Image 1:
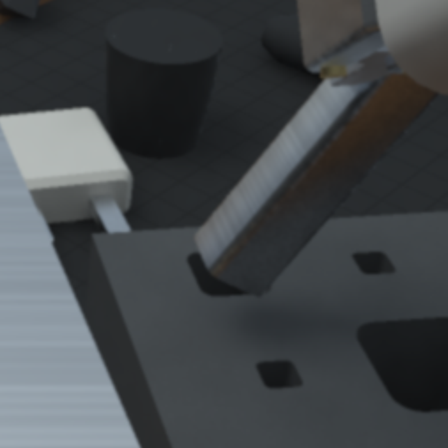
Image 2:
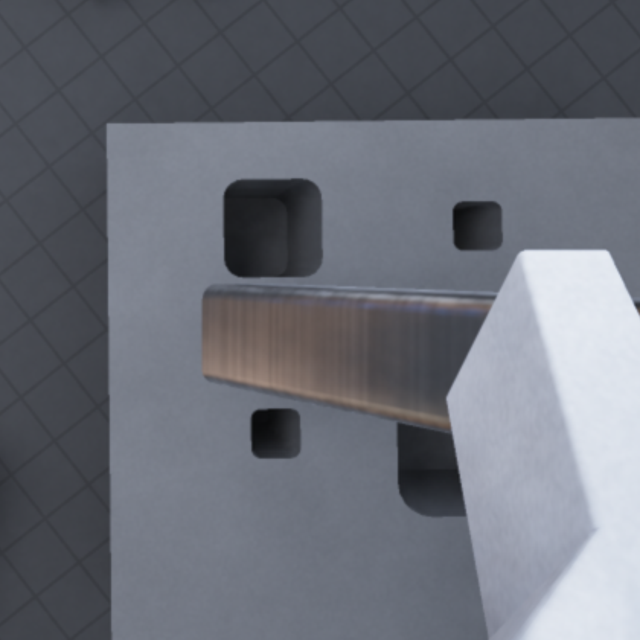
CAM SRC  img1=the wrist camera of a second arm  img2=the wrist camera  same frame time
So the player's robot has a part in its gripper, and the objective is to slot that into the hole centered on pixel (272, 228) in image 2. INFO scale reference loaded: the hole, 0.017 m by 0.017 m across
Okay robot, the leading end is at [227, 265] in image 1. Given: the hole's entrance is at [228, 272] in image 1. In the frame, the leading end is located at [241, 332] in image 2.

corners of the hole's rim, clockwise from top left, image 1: [183, 253], [252, 248], [276, 292], [203, 297]
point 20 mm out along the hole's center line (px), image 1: [238, 201]
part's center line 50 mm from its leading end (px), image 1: [375, 92]
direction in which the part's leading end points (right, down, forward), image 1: [-0.52, 0.76, 0.38]
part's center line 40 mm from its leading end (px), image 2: [458, 358]
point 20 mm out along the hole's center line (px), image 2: [293, 220]
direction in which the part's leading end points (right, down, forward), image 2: [-0.51, 0.00, 0.86]
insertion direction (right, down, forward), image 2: [0.00, 0.02, 1.00]
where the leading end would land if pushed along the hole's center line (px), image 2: [231, 326]
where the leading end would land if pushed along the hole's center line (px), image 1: [219, 321]
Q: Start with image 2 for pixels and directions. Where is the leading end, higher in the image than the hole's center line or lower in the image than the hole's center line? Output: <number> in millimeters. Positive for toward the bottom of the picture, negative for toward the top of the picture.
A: 17
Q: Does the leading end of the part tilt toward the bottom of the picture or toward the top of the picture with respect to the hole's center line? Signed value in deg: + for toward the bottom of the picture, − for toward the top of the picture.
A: -1
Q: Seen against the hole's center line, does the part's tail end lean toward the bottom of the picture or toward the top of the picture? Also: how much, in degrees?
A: down, 1°
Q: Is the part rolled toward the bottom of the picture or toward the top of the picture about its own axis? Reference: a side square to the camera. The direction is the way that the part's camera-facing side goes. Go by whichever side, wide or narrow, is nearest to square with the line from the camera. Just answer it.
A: down
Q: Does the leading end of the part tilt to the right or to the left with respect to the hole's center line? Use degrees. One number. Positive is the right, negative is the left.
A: -31
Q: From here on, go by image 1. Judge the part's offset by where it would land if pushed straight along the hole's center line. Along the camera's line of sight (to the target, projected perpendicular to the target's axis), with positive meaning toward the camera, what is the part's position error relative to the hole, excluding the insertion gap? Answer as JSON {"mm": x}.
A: {"mm": 18}
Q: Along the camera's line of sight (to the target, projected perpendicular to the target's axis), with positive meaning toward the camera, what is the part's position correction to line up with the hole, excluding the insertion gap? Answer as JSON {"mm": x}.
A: {"mm": -18}
